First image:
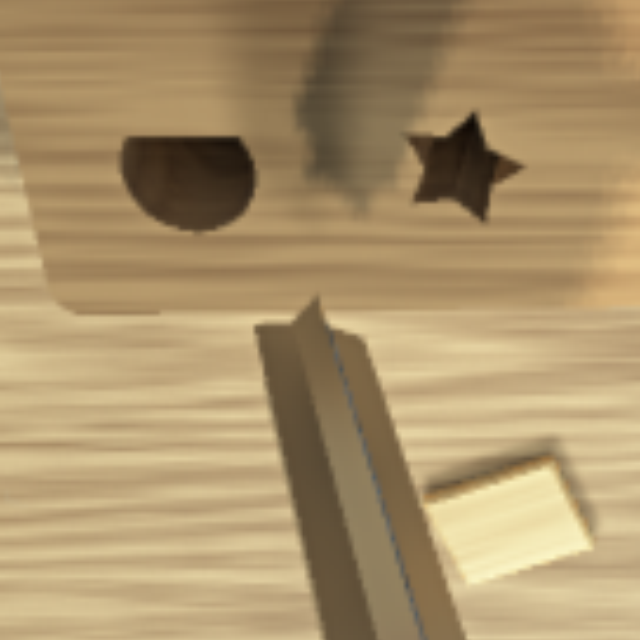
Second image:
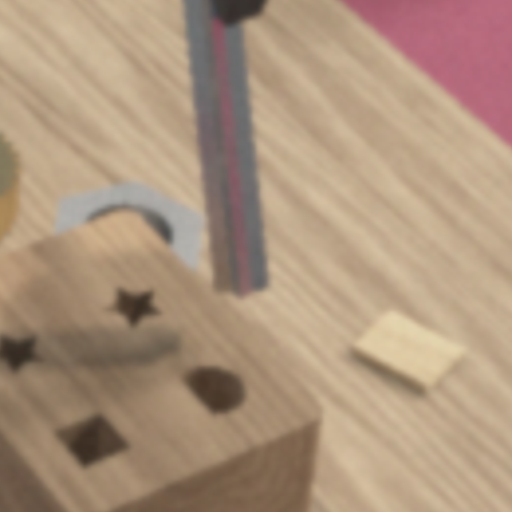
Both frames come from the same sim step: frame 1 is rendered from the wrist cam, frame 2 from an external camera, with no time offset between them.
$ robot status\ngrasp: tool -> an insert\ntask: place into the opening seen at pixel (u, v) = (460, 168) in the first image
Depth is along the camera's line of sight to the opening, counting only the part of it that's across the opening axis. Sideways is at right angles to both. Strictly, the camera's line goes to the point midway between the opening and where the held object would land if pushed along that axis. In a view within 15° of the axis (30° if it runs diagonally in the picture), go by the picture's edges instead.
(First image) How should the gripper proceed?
Swing the insert's tail end 16 degrees left and 7 degrees to the far side, pivoting on its tip. Move the insert 8.8 mm right and 19.2 mm to the near side. Then slide it straight in.
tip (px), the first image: [305, 346]
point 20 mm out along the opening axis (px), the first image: [435, 256]
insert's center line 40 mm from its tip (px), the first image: [368, 570]
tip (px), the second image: [242, 287]
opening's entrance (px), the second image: [133, 305]
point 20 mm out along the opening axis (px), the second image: [140, 228]
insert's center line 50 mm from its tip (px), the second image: [217, 50]
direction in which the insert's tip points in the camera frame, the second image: [0.11, 0.95, 0.29]
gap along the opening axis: 10.7 mm
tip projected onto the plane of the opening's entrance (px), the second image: [237, 328]
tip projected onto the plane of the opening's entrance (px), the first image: [324, 296]
